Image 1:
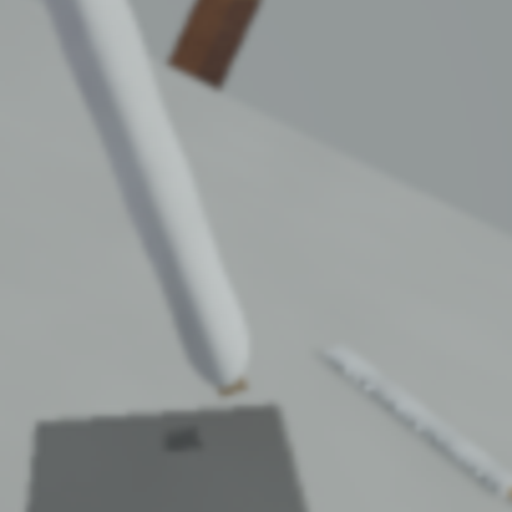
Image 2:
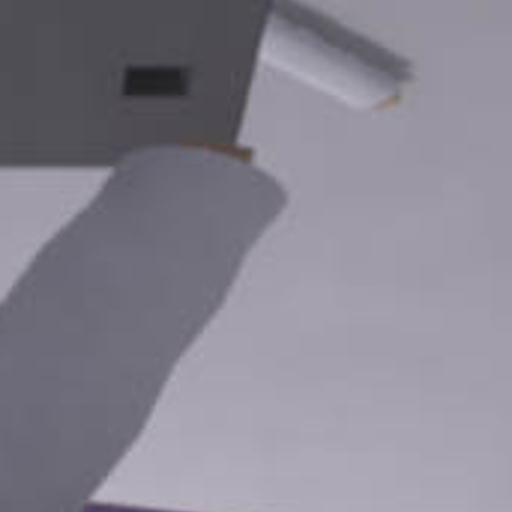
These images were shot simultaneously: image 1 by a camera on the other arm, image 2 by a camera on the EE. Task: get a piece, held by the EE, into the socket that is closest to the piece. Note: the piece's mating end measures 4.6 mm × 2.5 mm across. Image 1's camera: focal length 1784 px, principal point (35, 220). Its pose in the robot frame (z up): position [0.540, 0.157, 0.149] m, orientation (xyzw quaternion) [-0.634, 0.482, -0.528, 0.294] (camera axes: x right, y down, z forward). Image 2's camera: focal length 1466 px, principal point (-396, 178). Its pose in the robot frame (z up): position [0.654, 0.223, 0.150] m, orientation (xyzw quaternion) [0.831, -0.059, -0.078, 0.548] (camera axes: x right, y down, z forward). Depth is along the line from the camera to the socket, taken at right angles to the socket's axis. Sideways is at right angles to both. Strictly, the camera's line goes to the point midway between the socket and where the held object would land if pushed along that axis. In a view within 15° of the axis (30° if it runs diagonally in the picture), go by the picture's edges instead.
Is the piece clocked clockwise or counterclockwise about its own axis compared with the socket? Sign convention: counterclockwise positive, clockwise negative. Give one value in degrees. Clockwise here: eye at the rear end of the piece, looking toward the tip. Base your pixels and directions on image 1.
4

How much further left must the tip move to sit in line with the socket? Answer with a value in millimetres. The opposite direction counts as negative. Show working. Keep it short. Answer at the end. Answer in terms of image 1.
Tip at (228, 374), socket at (181, 438)
Gap along the axis ≈ 3.6 mm
Pushed straight in, it lands at (231, 415)
Its miss has a component of 51.3 px right
Scale that way ≈ 12.05 px/mm
Offset = 51.3 / 12.05 = 4.3 mm
So: 4.3

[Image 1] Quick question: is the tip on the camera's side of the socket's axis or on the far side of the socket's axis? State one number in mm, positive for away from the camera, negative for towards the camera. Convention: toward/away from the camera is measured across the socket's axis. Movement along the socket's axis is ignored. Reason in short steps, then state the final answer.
Image 1: tip at (228, 374), socket at (181, 438)
Image 2: tip at (220, 157), socket at (157, 81)
Let g be the gap along the axis, d the offset away from image 1's camera, and s the offset to the right in image 1
s ≈ 4.3 mm
In image 1 it looks 5.1 mm out along the axis: 0.93 g + 0.37 d - 0.01 s = 5.1
In image 2 it looks 2.4 mm across the axis (right is positive): 0.91 d - 0.42 s = 2.4
Solving: g = 3.7 mm, d = 4.6 mm
So: 4.6

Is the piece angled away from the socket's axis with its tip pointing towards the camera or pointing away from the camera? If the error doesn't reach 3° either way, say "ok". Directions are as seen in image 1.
away
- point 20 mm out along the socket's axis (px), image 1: (163, 203)
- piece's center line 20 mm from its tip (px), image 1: (166, 213)
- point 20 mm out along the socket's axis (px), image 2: (220, 259)
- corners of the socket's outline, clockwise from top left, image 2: (126, 66), (195, 66), (188, 96), (121, 96)
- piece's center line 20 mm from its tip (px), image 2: (136, 266)
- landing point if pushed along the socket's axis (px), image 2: (209, 127)
